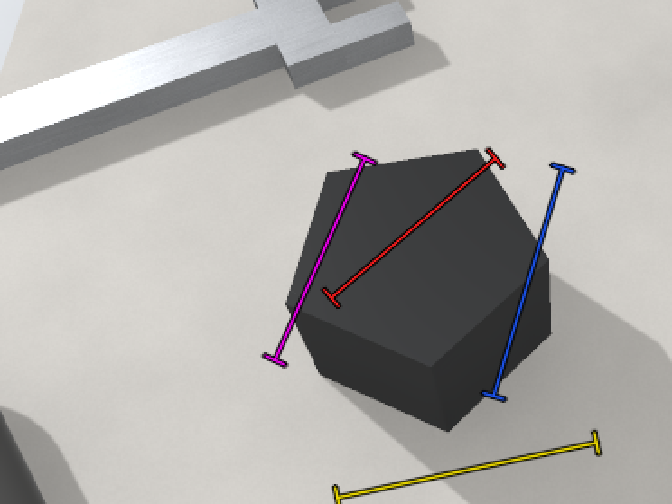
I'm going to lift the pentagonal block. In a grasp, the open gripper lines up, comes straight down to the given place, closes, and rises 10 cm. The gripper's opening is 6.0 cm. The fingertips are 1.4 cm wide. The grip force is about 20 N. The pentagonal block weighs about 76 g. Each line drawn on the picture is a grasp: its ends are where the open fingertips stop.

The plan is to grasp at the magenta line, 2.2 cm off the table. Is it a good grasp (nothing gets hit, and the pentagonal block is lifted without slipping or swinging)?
Yes.
